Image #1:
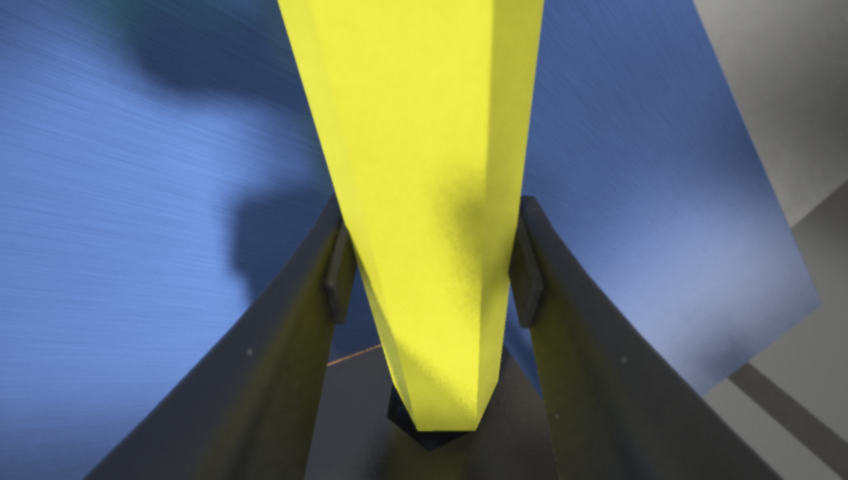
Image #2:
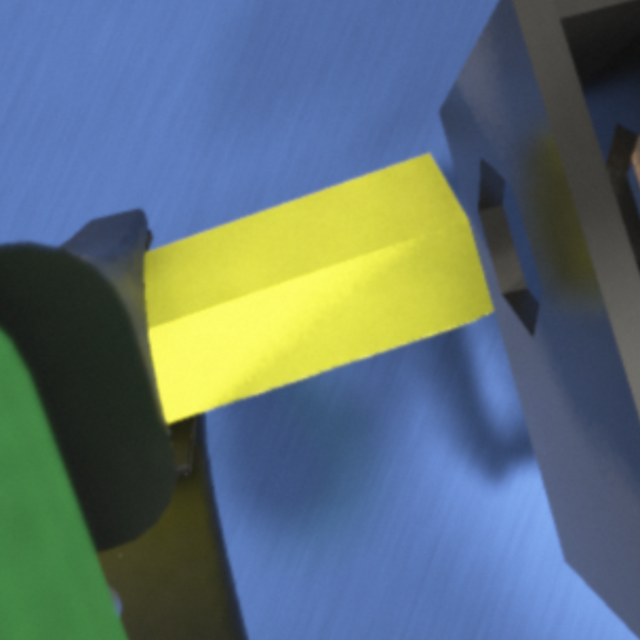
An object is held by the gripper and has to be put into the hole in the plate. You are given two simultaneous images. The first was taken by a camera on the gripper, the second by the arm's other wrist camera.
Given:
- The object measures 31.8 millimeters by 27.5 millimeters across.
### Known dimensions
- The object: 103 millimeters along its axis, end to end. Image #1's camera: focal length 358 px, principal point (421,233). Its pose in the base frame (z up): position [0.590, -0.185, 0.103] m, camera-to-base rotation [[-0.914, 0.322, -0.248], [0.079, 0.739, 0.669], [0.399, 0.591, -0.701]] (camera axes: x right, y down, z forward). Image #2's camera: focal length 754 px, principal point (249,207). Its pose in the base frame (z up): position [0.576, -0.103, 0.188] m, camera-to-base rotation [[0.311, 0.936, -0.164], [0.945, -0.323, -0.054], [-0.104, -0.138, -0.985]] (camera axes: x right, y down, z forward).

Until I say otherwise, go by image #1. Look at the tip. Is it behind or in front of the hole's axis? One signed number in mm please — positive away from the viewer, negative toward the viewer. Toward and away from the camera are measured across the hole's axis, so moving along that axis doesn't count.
1

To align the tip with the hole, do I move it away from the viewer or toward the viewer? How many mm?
Toward, 1 mm

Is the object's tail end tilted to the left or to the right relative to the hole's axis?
Left

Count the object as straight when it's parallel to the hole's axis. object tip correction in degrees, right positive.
-5

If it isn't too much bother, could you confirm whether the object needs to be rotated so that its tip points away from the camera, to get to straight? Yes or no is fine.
No

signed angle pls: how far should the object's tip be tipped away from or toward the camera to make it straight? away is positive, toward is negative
-3°

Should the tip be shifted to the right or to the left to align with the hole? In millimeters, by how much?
Left, 3 mm
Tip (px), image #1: (445,381)
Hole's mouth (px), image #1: (434,396)
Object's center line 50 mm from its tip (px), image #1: (435,272)
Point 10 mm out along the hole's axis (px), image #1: (434,380)
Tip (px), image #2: (454,238)
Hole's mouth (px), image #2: (506,245)
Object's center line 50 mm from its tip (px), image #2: (181,332)
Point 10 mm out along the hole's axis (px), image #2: (448,259)
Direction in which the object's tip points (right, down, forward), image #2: [0.94, -0.33, -0.06]
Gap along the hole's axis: 8 mm
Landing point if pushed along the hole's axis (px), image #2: (502,227)
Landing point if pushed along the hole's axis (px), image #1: (444,394)

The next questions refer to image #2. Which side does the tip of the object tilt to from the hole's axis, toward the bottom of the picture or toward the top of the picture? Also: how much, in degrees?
Up, 6°

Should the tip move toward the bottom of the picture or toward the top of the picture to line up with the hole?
Down

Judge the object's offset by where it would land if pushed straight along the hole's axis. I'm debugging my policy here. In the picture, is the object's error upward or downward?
Upward
